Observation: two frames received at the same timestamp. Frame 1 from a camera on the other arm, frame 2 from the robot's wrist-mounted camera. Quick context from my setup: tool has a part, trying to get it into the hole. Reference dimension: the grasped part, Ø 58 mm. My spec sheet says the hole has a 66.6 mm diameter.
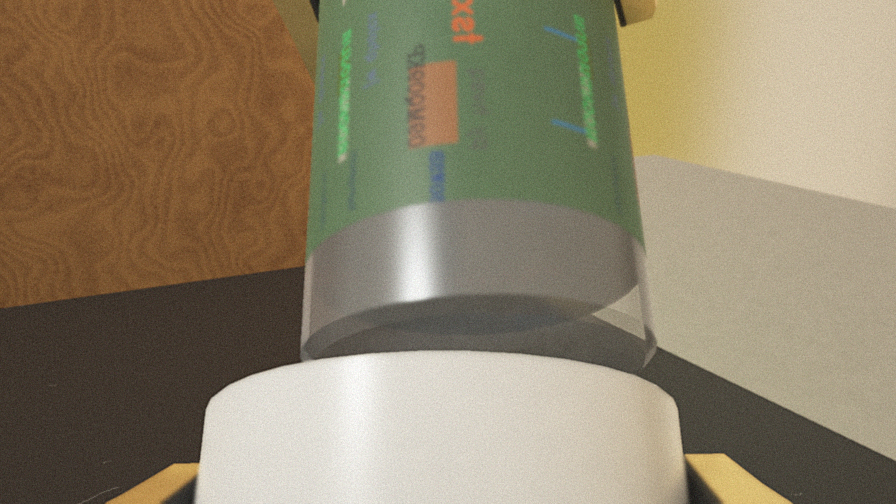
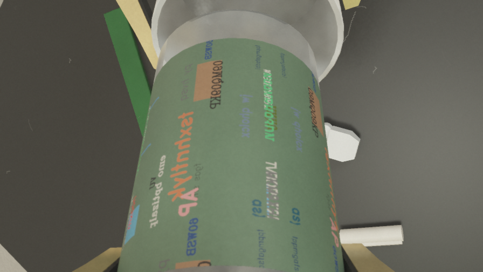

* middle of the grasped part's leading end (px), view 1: [478, 371]
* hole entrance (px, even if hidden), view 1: [442, 421]
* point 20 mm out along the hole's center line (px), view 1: [442, 301]
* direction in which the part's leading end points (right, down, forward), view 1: [0.02, 0.91, -0.42]
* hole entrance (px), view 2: [247, 43]
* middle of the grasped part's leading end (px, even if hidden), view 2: [237, 72]
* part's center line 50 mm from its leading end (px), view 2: [234, 186]
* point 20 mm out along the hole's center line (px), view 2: [245, 80]
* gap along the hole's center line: 9.2 mm
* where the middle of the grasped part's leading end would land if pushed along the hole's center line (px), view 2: [237, 55]
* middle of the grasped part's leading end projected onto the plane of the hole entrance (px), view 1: [479, 426]
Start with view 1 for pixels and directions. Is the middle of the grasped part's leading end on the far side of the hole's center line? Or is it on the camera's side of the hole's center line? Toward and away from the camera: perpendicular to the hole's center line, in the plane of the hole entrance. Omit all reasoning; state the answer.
far side
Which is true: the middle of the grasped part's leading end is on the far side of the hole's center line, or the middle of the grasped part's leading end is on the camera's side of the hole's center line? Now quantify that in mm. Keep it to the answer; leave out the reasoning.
far side, 4.0 mm
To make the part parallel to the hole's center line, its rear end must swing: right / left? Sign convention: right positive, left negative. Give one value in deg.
0.9
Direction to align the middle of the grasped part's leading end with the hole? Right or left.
left
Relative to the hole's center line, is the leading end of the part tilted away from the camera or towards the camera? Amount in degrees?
towards, 0.3°
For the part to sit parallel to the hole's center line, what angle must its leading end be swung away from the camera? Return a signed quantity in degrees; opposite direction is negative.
0.3
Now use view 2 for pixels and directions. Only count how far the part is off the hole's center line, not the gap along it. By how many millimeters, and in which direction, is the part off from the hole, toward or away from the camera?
6.3 mm away from the camera
